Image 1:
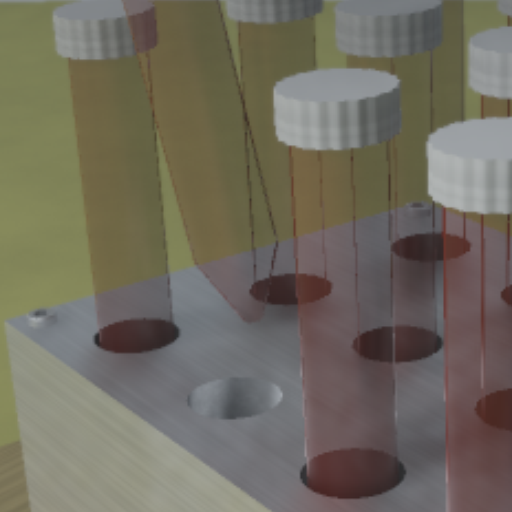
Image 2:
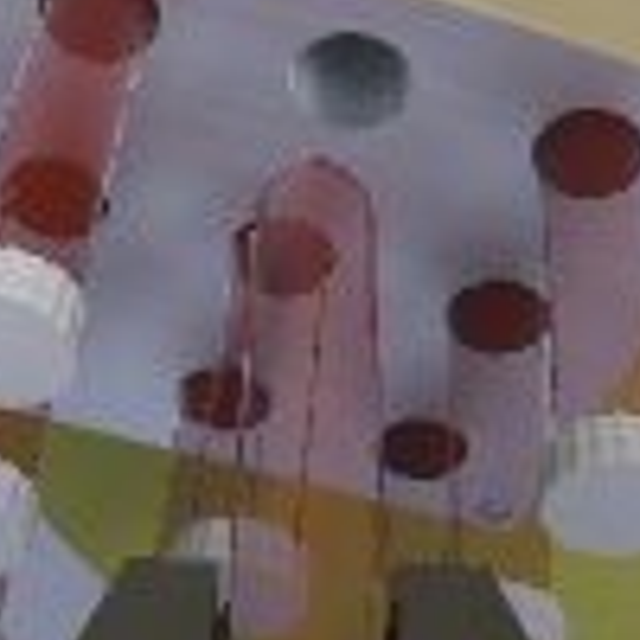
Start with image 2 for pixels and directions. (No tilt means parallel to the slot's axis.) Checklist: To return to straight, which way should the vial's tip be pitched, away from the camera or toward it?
The tip should be pitched 10° toward the camera.
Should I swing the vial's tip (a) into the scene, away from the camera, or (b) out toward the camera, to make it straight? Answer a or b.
b
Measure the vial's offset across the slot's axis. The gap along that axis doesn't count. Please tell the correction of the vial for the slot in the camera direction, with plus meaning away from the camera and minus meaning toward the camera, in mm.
-2.3 mm
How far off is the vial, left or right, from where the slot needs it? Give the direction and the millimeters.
3.5 mm left
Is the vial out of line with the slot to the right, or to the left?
left
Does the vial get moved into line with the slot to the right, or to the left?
right
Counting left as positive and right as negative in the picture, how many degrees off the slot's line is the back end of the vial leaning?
-3°
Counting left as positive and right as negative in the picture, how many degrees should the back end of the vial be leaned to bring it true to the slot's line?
3°
